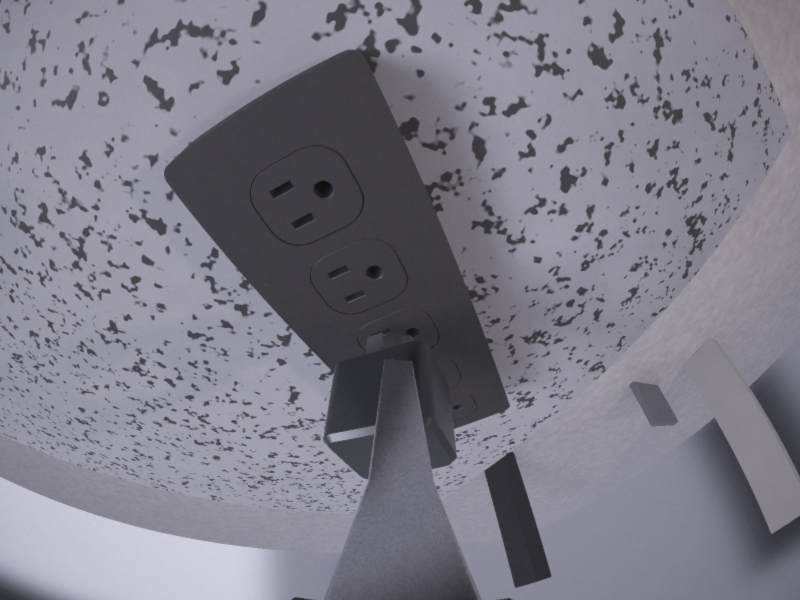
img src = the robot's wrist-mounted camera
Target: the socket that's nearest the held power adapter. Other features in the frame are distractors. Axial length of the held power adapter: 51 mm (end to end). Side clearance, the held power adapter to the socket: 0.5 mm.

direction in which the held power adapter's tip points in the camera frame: [0.00, -0.60, 0.80]
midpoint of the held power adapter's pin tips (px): (393, 342)
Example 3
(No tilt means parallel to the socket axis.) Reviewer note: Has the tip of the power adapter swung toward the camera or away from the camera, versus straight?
The tip has swung 6° away from the camera.
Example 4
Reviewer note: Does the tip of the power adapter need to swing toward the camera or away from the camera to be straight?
The tip needs to swing 6° toward the camera.
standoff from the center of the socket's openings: 5.4 mm
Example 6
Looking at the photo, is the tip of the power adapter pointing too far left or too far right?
It's pointing too far right.
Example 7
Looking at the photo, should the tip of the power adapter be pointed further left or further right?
It should be pointed further left.
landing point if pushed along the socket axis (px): (392, 333)
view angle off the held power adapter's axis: 44 degrees
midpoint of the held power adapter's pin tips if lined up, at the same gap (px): (400, 348)
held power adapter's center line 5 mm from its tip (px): (393, 351)
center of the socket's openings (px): (399, 338)
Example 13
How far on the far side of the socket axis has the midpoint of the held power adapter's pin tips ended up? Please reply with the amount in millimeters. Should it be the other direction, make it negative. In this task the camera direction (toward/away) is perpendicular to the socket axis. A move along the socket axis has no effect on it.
-4.0
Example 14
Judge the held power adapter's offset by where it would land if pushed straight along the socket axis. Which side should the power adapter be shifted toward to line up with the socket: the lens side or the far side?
the far side
